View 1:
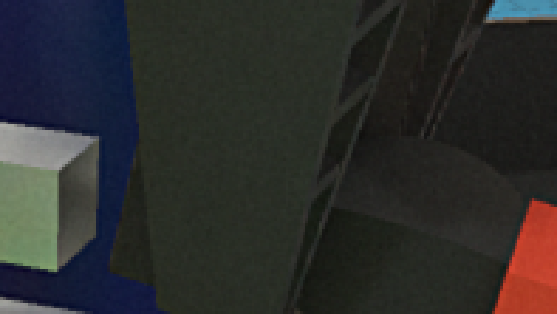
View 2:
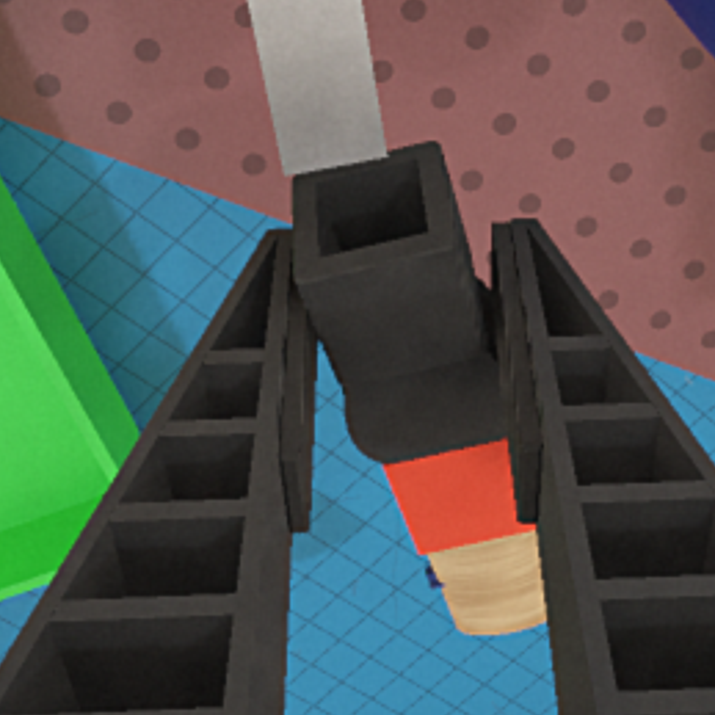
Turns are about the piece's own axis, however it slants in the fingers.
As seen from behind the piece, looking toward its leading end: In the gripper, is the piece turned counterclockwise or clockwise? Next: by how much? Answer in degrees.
Clockwise, 3.7°
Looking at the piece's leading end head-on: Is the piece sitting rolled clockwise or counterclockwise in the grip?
Counterclockwise
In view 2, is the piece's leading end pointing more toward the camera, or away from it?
Toward
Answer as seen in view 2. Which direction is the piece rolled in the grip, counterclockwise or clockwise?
Counterclockwise
